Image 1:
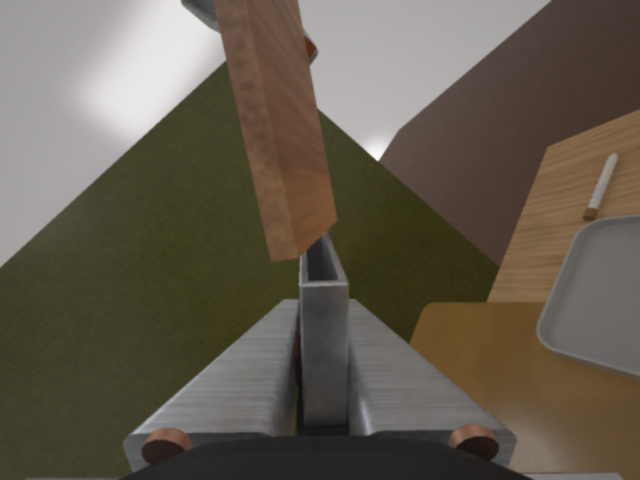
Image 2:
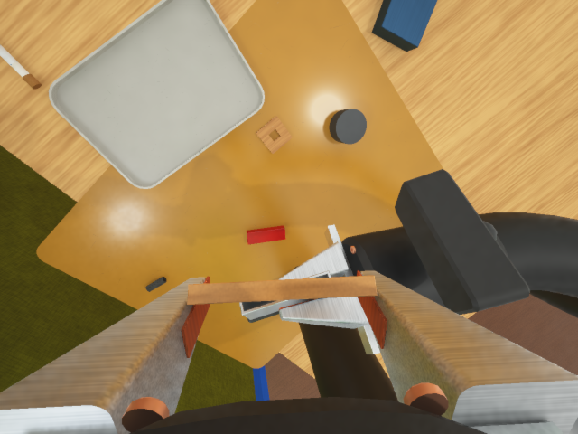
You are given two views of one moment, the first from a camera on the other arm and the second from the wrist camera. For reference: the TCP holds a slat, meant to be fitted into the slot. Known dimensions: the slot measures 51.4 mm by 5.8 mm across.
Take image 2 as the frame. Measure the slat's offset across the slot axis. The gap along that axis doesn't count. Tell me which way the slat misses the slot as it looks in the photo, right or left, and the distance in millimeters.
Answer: Right, 2 millimeters
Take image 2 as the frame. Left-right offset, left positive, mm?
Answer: -2 mm
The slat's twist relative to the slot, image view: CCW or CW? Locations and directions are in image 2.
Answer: CW
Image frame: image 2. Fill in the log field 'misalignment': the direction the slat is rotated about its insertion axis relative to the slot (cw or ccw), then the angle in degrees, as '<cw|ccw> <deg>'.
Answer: cw 15
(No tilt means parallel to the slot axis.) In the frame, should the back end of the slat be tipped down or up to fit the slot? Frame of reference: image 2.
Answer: up
